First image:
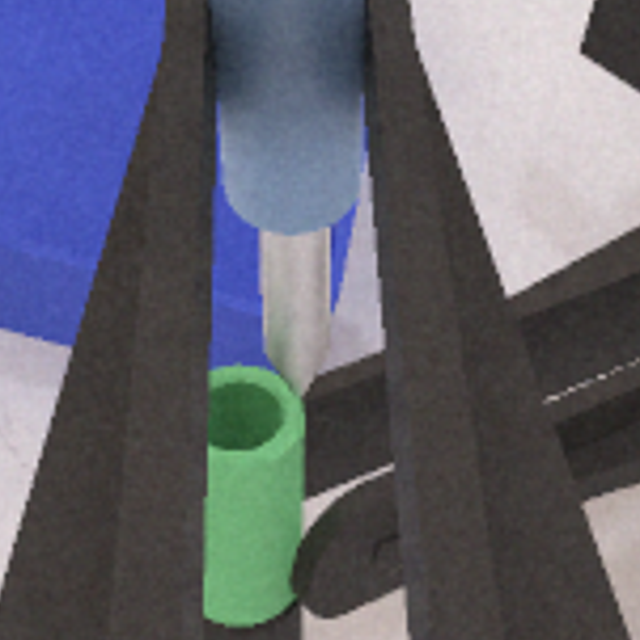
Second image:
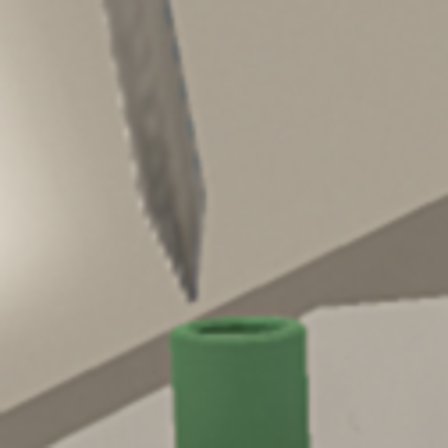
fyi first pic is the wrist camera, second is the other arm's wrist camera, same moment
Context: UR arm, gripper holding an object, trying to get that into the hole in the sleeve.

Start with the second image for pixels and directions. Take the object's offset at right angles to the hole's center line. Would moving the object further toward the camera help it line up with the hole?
No
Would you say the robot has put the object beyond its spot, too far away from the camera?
No
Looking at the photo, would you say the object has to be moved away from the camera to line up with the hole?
Yes
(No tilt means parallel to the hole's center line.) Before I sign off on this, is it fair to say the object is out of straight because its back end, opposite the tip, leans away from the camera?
Yes
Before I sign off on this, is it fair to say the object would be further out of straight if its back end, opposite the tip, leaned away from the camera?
Yes
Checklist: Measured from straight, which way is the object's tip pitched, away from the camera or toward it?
The tip is pitched 8° toward the camera.
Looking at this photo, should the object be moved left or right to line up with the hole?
It should be moved right.
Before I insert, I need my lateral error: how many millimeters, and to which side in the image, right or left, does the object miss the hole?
3.7 mm, left
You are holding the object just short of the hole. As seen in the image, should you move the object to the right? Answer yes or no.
Yes
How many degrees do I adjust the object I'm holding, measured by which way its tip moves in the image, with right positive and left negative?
-8°
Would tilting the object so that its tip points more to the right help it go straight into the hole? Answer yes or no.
no
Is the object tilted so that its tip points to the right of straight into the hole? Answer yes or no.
yes
